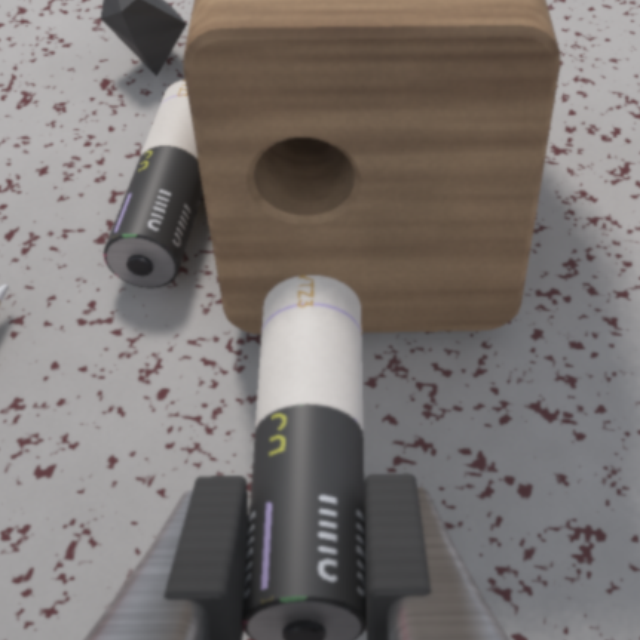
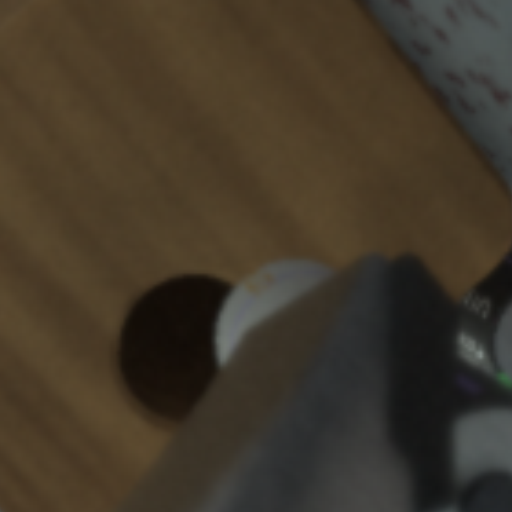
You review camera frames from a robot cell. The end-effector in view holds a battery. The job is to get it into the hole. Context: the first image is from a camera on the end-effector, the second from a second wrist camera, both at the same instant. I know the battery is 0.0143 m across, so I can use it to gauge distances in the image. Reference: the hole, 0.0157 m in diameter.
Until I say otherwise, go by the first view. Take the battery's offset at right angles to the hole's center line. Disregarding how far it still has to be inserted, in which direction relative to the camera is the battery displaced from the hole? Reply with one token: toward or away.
away

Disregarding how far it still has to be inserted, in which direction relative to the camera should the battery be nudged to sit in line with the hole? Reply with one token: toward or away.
toward

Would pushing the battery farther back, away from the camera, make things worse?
Yes

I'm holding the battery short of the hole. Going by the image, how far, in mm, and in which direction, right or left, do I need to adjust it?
2 mm, left

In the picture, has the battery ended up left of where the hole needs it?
No
